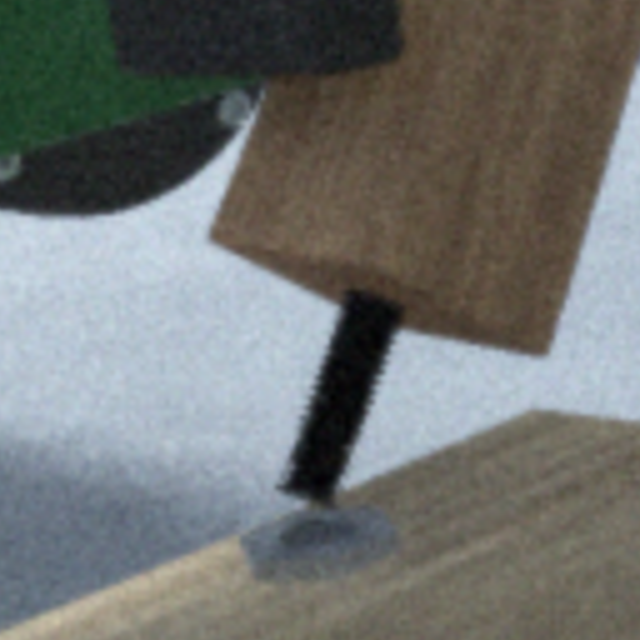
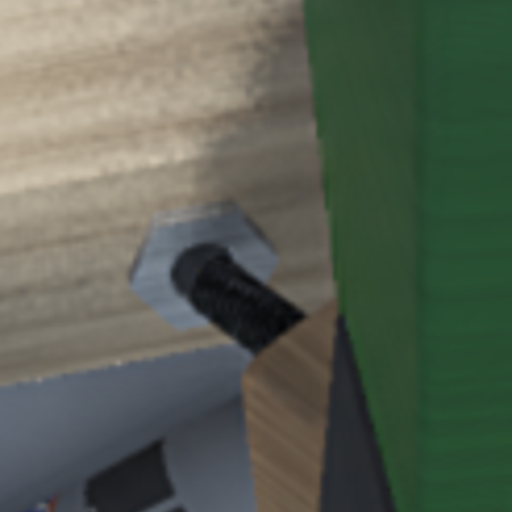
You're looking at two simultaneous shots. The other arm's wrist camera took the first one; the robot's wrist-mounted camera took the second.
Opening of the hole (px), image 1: [317, 532]
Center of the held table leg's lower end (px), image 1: [305, 499]
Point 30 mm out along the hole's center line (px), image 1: [265, 195]
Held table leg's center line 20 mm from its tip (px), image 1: [381, 286]
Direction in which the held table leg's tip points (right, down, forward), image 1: [-0.33, 0.93, -0.19]
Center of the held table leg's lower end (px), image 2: [208, 282]
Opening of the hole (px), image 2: [204, 273]
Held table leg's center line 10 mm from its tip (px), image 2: [280, 335]
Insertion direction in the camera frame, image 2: [-0.12, -0.79, 0.60]
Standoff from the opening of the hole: 3 mm
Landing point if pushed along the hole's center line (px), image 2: [205, 263]
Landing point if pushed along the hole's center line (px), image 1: [310, 529]
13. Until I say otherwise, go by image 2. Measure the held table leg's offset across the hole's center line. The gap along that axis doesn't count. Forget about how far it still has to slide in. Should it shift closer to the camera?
No
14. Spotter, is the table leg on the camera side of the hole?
Yes
